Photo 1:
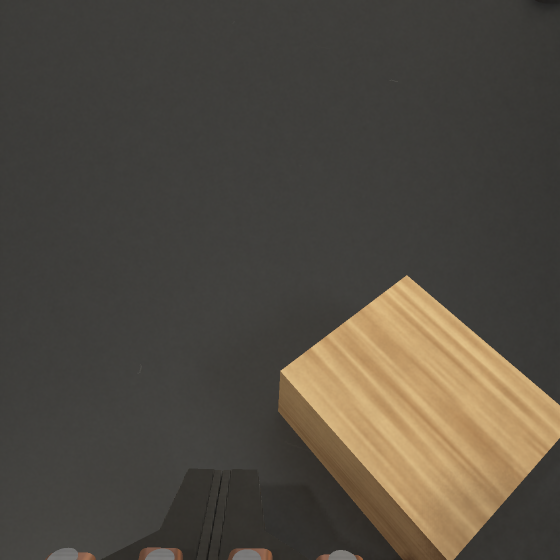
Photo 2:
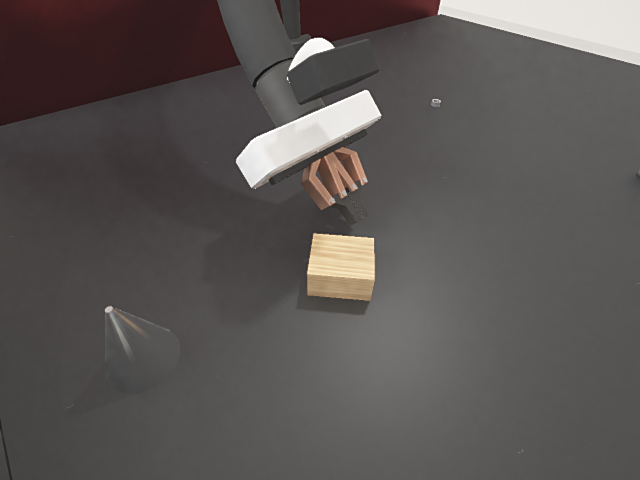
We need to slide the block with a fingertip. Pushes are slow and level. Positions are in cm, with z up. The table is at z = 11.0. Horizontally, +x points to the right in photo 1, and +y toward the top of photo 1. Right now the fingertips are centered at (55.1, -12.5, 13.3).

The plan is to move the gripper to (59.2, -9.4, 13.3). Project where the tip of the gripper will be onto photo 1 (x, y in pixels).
(392, 363)

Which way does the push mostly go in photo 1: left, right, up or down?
right

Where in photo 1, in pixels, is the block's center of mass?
(410, 414)

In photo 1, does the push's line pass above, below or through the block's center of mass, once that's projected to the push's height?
Above it

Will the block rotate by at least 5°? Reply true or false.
true

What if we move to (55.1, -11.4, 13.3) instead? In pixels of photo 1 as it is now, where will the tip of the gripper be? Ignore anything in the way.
(226, 441)

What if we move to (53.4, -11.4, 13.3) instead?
(154, 443)

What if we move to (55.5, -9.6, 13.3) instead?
(248, 372)

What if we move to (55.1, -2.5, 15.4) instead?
(240, 123)

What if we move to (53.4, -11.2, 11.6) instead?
(165, 456)
